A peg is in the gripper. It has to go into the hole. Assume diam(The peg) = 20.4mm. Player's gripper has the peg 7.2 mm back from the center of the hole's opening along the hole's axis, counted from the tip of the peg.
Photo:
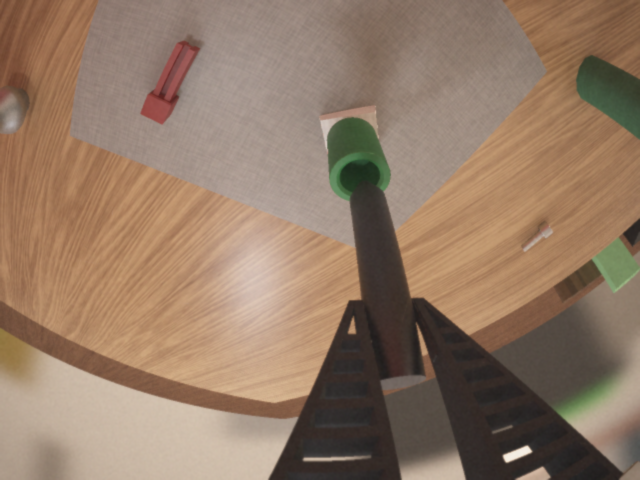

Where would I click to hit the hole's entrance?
(360, 178)
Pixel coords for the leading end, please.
(364, 186)
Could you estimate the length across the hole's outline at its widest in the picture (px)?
41 px
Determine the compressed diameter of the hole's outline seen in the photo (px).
33 px
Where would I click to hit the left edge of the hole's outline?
(340, 183)
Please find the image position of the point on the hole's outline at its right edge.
(380, 174)
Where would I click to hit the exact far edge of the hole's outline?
(363, 194)
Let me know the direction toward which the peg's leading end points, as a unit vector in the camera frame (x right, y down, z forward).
[0.00, -0.73, 0.69]
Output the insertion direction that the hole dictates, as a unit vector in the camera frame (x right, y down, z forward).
[0.00, -0.73, 0.69]
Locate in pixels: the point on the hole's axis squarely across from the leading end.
(361, 185)
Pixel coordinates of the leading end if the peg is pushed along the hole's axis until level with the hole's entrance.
(363, 179)
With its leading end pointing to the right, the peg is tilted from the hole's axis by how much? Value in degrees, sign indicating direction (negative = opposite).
0.0
